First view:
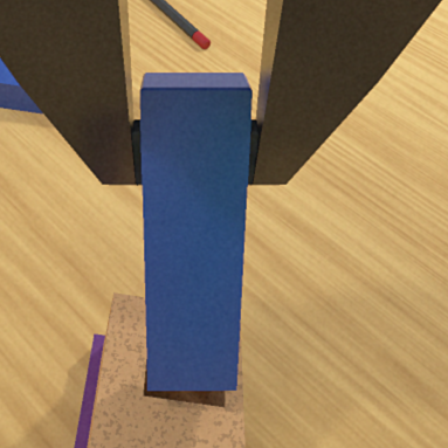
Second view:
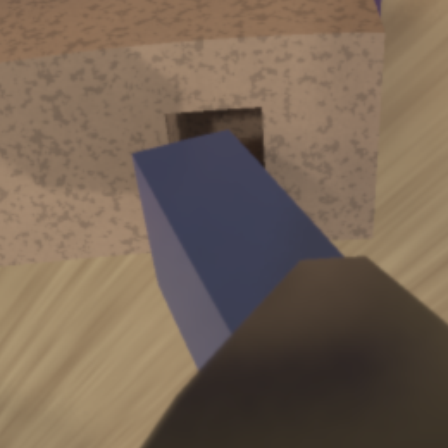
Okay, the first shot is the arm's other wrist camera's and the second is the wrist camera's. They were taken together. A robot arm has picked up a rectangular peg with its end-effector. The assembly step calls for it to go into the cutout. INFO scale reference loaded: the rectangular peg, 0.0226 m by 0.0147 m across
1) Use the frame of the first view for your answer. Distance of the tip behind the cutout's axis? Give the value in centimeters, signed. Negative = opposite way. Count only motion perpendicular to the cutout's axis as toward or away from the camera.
-0.40

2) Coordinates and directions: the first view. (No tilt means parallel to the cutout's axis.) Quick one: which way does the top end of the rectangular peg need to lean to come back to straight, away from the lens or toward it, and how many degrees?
Toward the lens, 14.7°

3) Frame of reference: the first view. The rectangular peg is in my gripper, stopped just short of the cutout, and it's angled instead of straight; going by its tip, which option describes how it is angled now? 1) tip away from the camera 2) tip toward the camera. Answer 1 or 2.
2

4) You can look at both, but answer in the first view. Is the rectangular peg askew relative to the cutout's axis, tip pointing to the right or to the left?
right

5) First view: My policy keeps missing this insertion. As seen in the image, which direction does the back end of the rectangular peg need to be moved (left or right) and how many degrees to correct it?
Right, 16.2 degrees
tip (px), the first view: (191, 372)
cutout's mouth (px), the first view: (185, 377)
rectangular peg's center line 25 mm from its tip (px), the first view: (192, 292)
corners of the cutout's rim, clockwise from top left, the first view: (147, 348), (224, 360), (225, 407), (142, 395)
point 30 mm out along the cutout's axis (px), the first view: (209, 314)
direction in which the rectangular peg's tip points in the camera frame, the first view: [0.00, 0.91, 0.42]
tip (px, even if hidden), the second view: (190, 207)
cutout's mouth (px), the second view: (219, 170)
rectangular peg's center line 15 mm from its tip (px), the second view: (218, 251)
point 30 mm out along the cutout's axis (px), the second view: (215, 302)
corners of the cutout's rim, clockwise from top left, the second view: (164, 113), (262, 106), (268, 221), (181, 227)
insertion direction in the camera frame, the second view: [-0.12, -0.76, 0.64]
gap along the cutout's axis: 0.95 cm
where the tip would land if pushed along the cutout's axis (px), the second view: (193, 171)
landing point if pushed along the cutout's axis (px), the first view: (184, 390)

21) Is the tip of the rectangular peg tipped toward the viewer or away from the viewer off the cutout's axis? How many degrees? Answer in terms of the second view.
away, 14.3°

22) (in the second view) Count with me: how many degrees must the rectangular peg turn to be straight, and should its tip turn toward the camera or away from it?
14.3 degrees, toward the camera.
